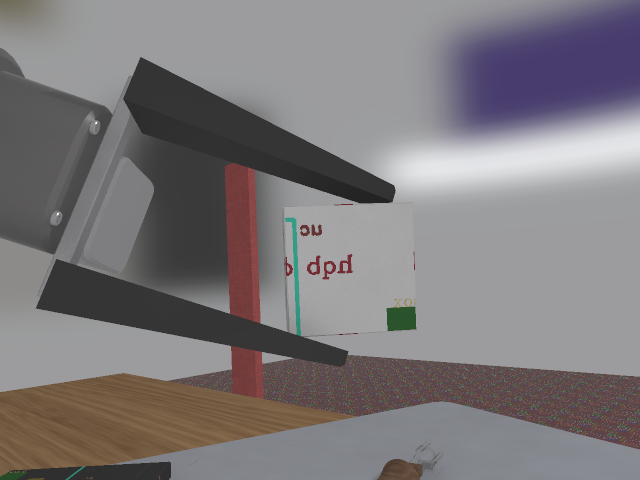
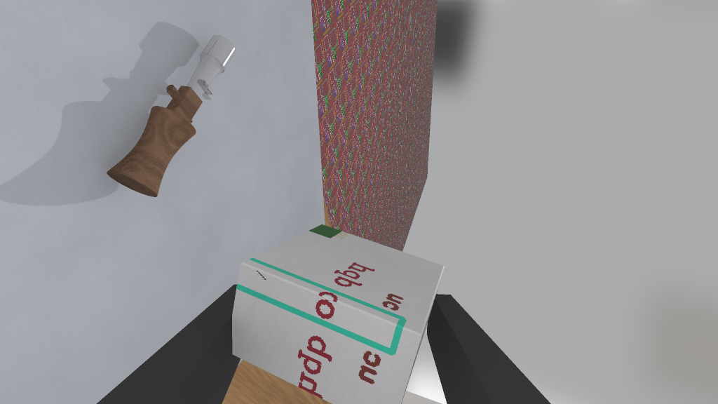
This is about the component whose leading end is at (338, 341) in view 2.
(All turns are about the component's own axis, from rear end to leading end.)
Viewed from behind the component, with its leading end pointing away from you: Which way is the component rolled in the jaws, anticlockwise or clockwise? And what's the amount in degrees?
20.8° clockwise
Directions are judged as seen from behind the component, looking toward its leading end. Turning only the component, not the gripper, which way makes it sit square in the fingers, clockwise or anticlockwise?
anticlockwise
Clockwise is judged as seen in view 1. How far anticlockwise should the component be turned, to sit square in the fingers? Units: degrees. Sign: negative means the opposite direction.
-20.8
